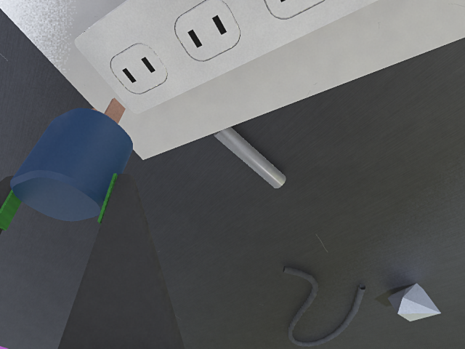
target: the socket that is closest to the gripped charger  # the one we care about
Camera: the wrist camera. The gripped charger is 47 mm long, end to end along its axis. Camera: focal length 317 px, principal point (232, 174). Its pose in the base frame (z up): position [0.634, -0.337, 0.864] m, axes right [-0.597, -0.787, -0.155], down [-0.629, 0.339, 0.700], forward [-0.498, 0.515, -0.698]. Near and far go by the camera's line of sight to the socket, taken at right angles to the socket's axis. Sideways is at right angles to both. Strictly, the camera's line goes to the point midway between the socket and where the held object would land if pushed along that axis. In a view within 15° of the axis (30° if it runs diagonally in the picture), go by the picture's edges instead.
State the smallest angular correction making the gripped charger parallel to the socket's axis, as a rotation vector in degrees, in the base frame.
[3, 7, 0]

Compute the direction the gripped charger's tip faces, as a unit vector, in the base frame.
[0.12, -0.06, -0.99]

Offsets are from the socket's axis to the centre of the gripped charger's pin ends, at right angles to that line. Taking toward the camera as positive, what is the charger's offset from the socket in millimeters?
-3.2 mm

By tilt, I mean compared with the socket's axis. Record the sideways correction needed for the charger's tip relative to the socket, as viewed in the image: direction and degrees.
Right, 6°

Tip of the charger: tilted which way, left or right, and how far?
6° to the left

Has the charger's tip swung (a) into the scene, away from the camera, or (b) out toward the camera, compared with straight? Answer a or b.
b

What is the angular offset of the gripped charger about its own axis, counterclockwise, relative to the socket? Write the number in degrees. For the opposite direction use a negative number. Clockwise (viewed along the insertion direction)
-1

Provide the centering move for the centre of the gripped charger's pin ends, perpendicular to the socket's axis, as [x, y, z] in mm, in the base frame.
[0.4, -3.2, 0.0]

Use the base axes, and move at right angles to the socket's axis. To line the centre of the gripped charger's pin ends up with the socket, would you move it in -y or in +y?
-y

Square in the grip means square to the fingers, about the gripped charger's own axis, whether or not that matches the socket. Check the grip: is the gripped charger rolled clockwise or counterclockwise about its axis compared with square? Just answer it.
Counterclockwise
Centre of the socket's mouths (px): (138, 70)
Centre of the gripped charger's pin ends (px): (108, 108)
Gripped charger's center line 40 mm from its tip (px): (66, 184)
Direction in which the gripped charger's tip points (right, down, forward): [0.13, -0.79, 0.60]
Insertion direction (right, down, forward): [0.15, -0.70, 0.70]

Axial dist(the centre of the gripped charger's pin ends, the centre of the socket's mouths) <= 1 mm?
No
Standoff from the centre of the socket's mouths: 0.0299 m
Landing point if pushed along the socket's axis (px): (135, 74)
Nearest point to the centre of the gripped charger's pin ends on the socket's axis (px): (112, 104)
